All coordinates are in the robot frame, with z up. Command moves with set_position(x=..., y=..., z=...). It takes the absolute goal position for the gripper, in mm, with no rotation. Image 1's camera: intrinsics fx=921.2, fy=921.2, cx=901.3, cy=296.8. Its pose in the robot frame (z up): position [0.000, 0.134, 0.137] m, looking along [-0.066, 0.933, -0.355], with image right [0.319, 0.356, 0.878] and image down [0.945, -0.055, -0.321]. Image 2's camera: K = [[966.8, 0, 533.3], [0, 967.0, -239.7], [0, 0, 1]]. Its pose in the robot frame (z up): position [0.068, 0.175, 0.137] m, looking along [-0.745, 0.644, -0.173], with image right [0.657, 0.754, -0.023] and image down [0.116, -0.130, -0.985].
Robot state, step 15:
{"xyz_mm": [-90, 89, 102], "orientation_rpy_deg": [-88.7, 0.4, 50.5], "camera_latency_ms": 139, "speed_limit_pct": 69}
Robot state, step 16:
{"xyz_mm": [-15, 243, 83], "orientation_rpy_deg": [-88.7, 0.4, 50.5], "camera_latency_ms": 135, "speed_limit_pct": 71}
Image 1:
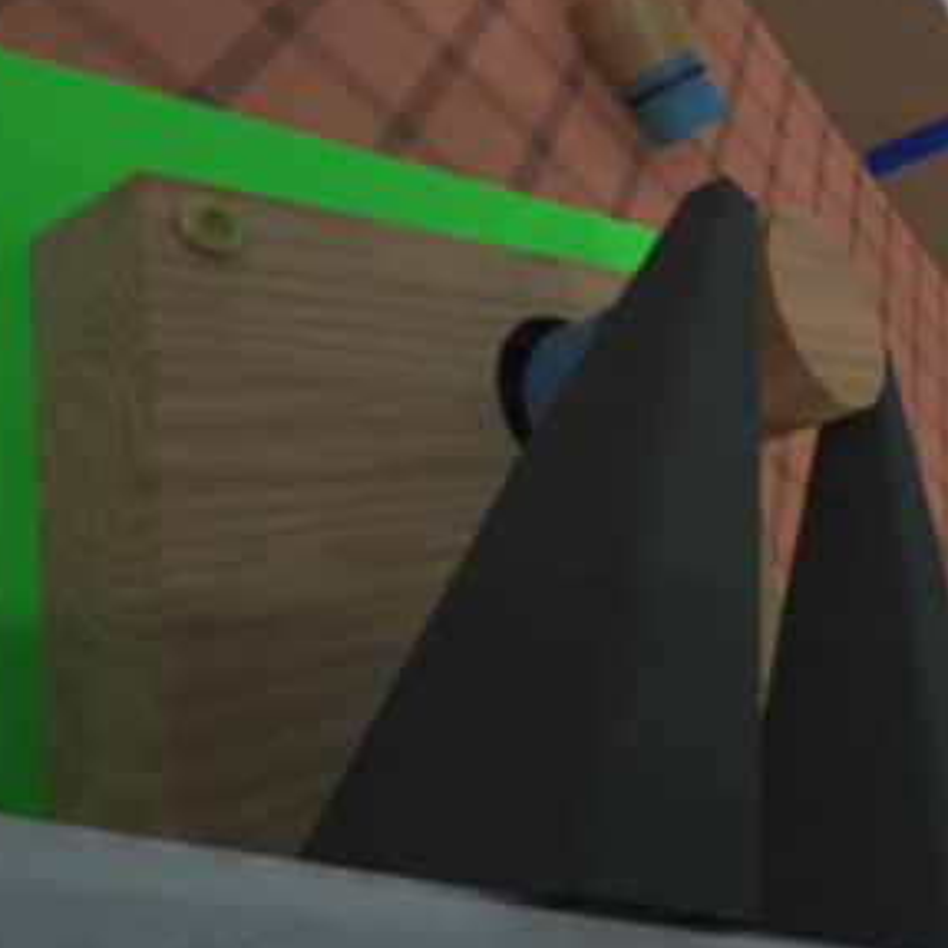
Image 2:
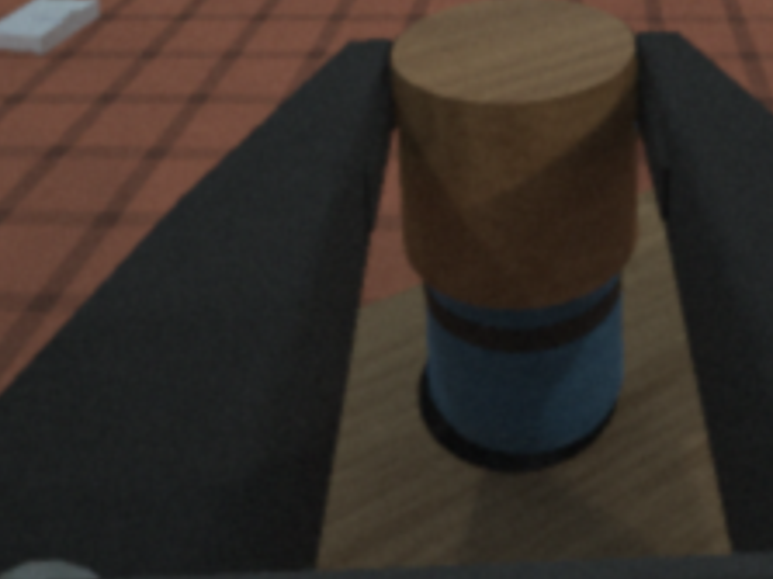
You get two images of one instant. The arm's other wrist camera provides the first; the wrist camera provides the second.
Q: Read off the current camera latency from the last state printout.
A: 135 ms
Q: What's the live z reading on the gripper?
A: 83
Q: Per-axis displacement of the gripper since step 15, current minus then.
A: [75, 154, -19]
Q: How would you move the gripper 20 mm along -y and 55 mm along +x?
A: set_position(x=40, y=223, z=83)
